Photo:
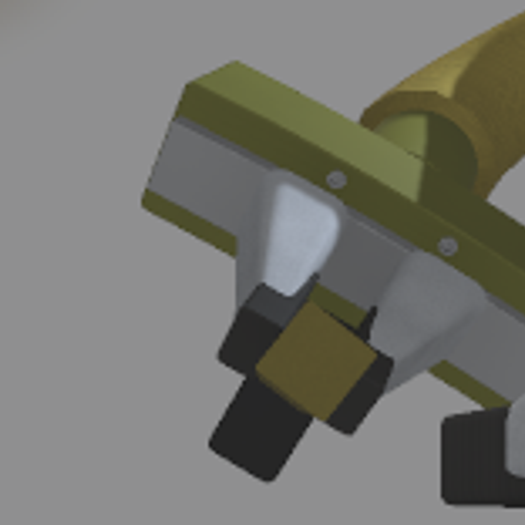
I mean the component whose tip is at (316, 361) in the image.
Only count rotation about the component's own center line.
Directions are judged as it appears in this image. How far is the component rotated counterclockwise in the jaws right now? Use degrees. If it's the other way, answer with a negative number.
-8

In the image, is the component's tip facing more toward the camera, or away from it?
toward
